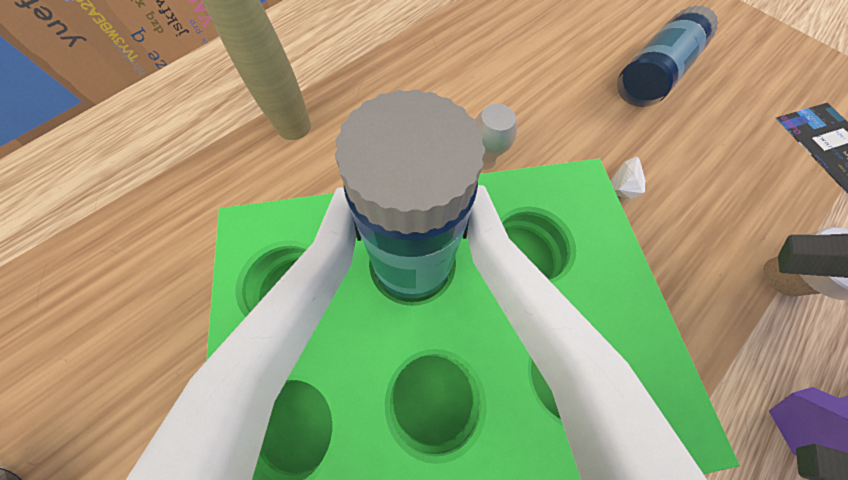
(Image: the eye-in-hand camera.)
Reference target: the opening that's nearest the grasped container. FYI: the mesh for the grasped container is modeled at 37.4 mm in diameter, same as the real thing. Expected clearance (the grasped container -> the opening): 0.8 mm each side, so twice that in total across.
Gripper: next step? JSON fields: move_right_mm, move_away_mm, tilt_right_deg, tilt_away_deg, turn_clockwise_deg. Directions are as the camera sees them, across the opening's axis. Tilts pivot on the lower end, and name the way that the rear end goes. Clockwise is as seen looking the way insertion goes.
{"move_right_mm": 0.0, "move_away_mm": 0.0, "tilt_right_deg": 0, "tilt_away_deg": 0, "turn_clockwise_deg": 0}
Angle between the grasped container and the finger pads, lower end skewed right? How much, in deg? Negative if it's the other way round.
0
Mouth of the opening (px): (412, 262)
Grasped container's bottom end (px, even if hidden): (412, 261)
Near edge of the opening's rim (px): (413, 301)
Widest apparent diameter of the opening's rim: 79 px
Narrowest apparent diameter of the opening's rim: 74 px
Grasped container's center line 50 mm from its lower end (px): (411, 215)
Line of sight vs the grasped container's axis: 19°
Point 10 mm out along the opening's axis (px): (412, 255)
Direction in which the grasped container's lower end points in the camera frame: [-0.03, 0.38, 0.92]
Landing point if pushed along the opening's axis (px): (412, 262)
